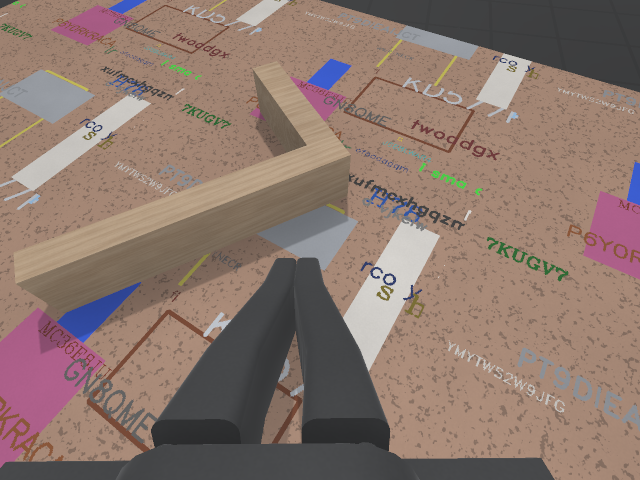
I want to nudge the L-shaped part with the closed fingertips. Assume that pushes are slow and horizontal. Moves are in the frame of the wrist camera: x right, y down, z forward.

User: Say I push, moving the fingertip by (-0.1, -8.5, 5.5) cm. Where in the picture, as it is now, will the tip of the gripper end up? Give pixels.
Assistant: (302, 117)

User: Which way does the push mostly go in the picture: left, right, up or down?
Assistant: up

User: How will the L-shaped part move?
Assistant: It slides, and turns counterclockwise by about 30° (seen from above).

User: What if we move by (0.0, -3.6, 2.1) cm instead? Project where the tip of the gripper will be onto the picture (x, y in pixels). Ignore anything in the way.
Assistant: (300, 199)

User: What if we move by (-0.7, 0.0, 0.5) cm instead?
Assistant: (280, 282)

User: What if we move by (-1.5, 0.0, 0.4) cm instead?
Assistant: (261, 282)

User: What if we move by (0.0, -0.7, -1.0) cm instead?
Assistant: (296, 269)
